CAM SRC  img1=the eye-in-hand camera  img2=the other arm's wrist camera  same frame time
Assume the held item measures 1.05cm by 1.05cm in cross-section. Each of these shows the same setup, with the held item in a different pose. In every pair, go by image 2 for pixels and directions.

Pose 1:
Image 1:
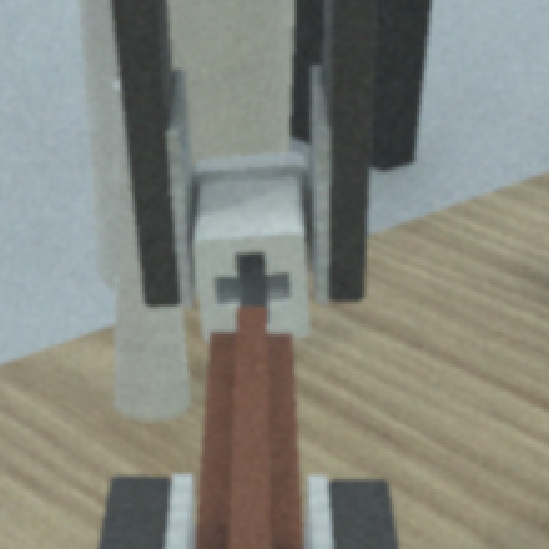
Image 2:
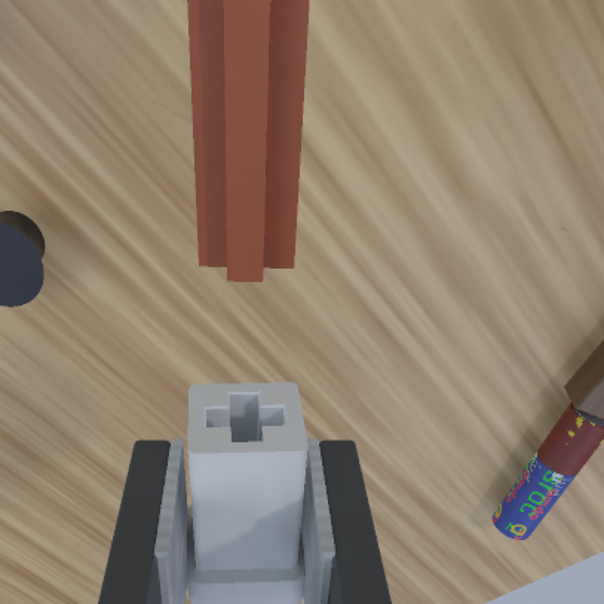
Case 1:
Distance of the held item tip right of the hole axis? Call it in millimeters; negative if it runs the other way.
0.0

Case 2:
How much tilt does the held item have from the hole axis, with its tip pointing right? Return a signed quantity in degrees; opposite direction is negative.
0.0

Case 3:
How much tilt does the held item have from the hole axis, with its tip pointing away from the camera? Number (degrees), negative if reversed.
0.0

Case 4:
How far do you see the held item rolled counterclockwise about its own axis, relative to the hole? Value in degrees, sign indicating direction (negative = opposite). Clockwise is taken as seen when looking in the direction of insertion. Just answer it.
-5.1

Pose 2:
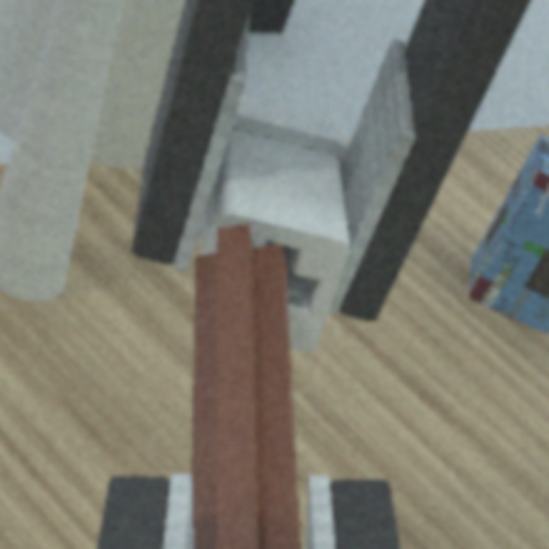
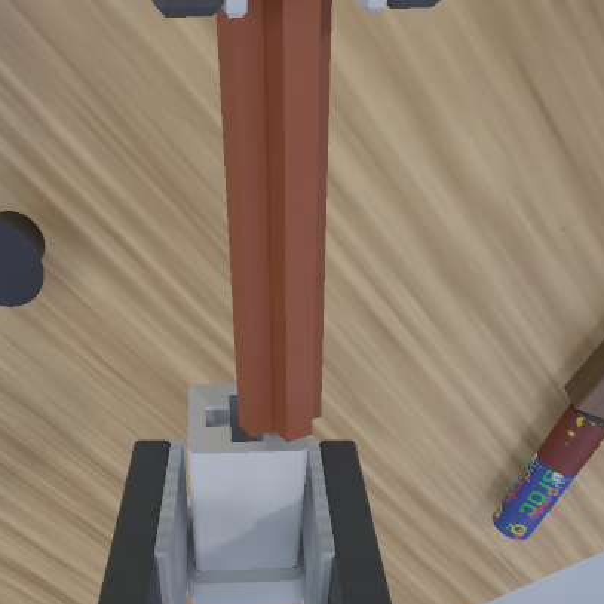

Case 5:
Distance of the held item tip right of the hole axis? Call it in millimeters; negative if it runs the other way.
4.8

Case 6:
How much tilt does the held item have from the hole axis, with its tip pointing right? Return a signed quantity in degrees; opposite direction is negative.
3.1

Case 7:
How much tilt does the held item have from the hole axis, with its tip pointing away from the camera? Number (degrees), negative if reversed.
-7.0

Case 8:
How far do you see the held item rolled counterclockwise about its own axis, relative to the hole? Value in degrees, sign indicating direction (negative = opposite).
24.1
